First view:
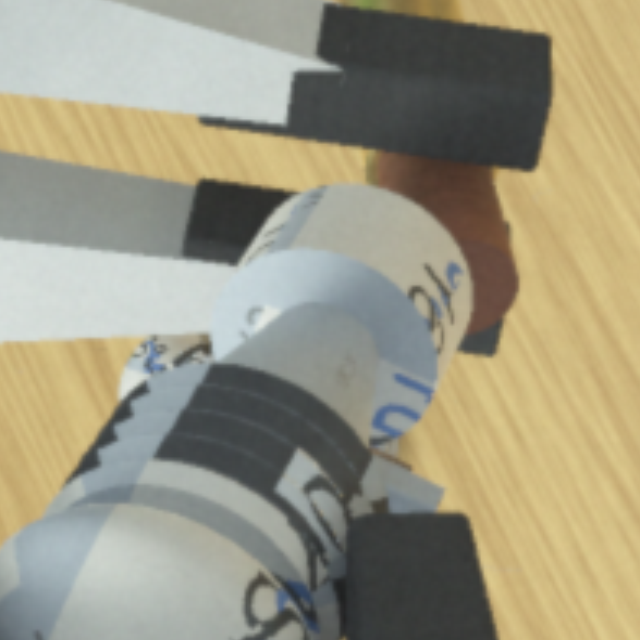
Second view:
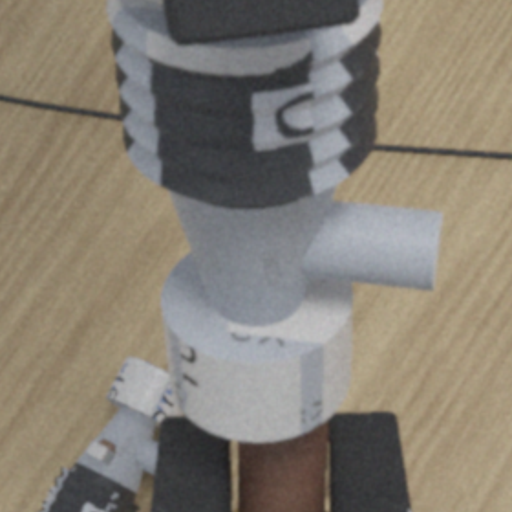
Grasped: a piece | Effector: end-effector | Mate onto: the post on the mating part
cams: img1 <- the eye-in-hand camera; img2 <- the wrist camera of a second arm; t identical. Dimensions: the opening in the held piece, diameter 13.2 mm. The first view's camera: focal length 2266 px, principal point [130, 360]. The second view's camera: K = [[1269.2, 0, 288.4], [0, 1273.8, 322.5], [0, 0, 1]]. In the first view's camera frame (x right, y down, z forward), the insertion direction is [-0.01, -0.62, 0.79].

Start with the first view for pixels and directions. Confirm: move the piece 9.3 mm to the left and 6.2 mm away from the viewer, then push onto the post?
Not yet. That move goes the wrong way. Swing the piece's back end 20 degrees to the right and 9 degrees away from the viewer, pivoting on its leading end. Shift the piece 9.3 mm to the right and 6.2 mm away from the viewer. Then push it straight on.

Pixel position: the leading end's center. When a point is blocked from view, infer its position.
[362, 282]

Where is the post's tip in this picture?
[459, 288]

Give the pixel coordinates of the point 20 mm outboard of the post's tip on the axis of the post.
[486, 412]

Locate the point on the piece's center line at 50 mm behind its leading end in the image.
[191, 581]

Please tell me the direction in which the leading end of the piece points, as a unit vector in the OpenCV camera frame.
[0.36, -0.52, 0.77]

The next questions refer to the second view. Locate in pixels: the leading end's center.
[260, 374]

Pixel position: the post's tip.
[284, 371]

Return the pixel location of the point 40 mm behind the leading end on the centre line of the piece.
[249, 101]

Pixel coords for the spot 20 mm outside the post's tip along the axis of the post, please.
[286, 226]

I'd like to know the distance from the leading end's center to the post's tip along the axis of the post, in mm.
4.3 mm

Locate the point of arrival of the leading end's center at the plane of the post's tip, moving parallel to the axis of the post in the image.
[260, 406]

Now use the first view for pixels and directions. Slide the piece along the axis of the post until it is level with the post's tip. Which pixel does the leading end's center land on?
[358, 257]
